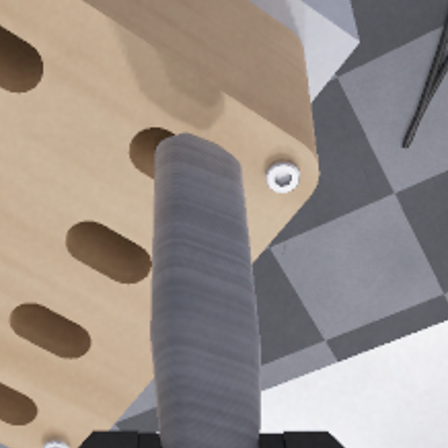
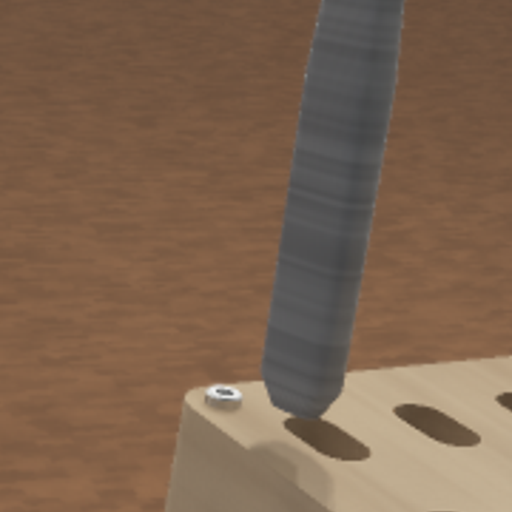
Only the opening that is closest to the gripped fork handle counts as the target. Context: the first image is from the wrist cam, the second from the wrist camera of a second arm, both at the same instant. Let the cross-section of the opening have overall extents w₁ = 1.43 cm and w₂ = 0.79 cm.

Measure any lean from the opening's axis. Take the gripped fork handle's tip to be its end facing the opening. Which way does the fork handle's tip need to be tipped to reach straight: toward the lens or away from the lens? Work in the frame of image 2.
Away from the lens, by 3°.
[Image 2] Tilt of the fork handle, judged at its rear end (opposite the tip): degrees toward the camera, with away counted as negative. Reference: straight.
-3°
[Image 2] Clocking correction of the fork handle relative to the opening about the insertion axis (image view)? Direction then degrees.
CW 10 deg
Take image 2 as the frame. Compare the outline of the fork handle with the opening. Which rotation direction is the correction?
Clockwise
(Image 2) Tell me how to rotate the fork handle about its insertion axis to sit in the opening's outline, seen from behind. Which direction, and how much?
Clockwise, 10 degrees
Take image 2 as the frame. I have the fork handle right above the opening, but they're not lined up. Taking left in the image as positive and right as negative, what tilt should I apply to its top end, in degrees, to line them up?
-3°
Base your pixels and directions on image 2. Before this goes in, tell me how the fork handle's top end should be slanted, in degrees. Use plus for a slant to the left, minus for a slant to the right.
-3°
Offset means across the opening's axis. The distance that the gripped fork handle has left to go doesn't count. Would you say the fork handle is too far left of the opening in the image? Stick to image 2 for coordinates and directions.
Yes
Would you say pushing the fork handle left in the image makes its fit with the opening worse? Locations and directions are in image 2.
Yes
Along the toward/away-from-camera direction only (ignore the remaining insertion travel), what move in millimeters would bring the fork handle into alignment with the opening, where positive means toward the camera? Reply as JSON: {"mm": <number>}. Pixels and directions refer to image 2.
{"mm": -3.7}
